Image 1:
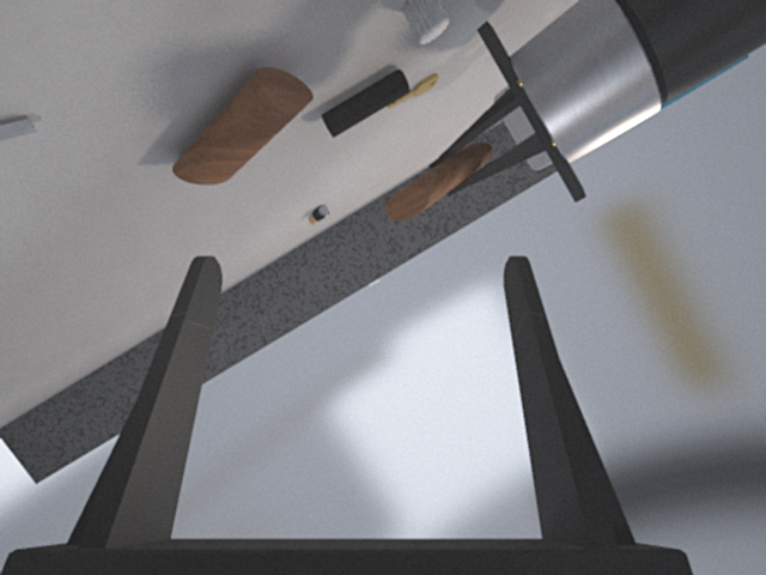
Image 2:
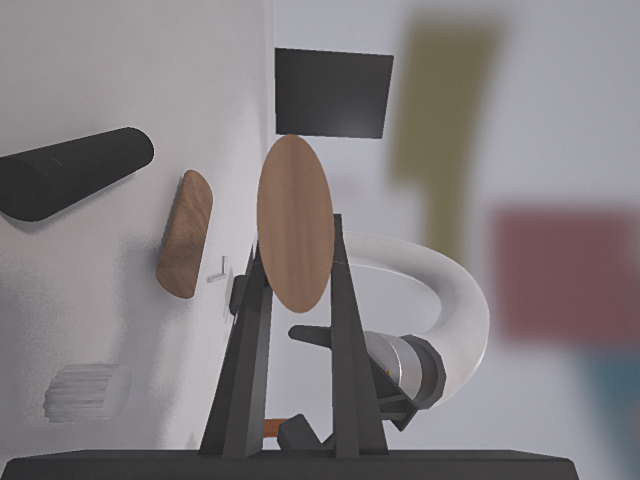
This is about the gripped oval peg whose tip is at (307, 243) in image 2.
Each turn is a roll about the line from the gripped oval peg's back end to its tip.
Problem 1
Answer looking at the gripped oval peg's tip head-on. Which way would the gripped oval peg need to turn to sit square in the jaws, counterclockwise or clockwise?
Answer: counterclockwise
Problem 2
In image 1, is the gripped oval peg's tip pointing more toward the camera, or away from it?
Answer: toward
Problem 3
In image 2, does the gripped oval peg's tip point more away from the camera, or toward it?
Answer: away
